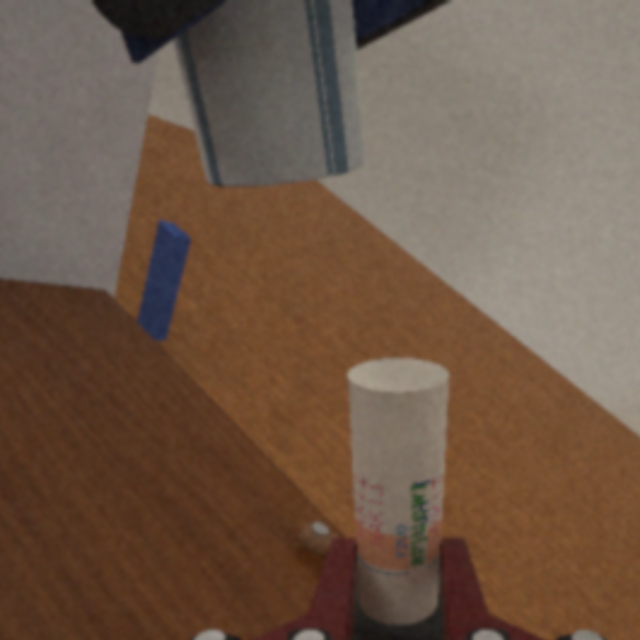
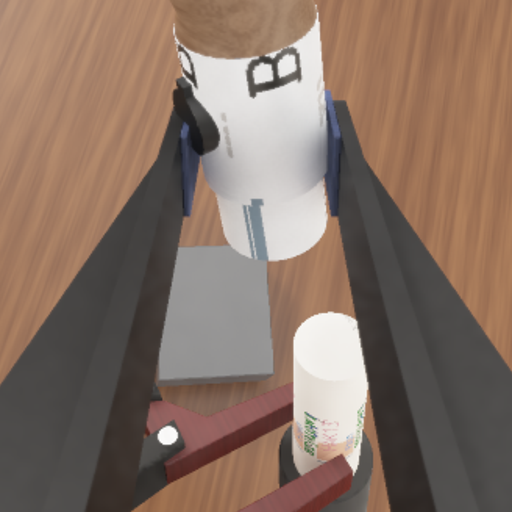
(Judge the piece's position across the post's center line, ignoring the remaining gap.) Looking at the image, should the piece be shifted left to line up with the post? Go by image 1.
No
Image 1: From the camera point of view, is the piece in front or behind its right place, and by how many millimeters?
In front, 5 mm
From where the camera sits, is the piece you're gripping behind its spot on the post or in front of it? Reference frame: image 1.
In front
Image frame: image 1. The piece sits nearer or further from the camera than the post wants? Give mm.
Nearer, 5 mm.
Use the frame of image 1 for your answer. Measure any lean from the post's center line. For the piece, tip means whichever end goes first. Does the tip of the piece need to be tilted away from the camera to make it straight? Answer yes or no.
no
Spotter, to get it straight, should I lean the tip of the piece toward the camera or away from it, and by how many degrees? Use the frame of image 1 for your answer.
Toward the camera, 3°
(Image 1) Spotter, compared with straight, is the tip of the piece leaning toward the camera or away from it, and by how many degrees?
Away from the camera, 3°
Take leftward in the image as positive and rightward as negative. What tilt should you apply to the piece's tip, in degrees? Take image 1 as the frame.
5°
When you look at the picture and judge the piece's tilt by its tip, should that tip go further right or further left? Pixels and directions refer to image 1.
The tip should go further left.
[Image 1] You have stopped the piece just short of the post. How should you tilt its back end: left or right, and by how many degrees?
Right, 5°
